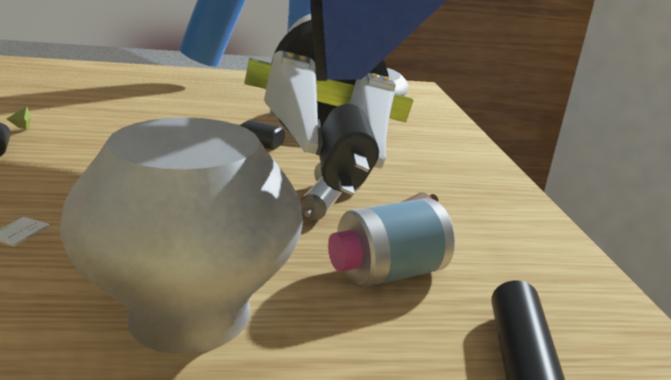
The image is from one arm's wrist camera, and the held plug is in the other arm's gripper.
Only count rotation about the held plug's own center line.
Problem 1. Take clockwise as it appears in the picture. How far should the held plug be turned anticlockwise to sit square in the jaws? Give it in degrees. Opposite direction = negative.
14
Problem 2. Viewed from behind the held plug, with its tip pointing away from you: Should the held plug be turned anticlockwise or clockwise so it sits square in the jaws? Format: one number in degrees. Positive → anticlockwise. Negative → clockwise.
-14
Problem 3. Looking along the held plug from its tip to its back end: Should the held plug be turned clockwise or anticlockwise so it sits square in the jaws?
Anticlockwise
